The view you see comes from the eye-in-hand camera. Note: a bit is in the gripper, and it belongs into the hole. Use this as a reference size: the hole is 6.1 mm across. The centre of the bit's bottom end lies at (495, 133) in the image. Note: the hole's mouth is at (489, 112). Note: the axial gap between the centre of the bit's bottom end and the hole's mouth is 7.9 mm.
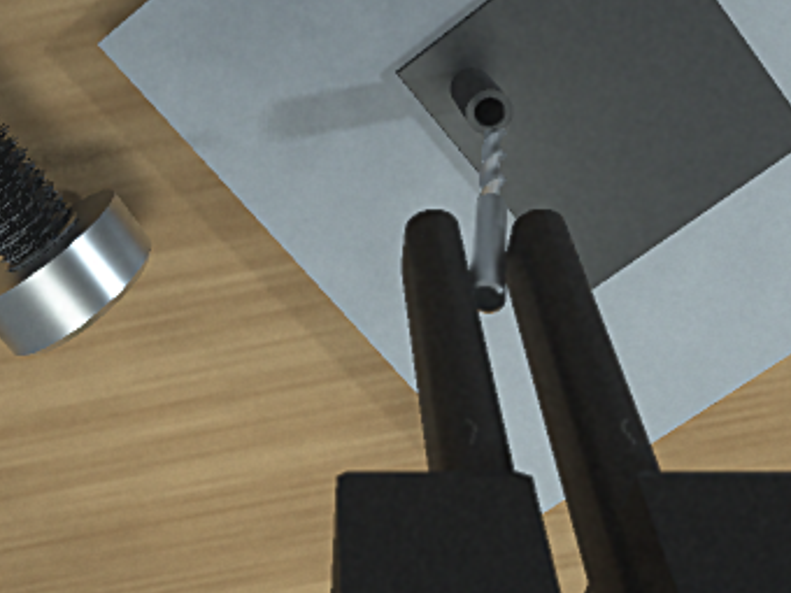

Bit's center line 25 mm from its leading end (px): (492, 184)
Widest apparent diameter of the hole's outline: 30 px
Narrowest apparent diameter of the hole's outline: 28 px
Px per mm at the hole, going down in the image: 4.6
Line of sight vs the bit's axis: 20°
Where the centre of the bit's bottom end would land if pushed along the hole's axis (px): (486, 120)
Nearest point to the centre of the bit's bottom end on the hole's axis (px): (499, 124)
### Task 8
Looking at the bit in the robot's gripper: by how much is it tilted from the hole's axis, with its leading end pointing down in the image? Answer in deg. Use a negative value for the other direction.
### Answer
-1
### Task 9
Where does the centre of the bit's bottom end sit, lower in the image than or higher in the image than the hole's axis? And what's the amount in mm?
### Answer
1.7 mm lower
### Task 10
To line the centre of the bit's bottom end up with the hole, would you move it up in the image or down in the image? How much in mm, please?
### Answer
1.7 mm up
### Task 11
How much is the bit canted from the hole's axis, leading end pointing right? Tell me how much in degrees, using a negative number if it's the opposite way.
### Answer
14
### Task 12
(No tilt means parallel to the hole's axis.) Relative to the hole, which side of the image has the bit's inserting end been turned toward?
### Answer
Right
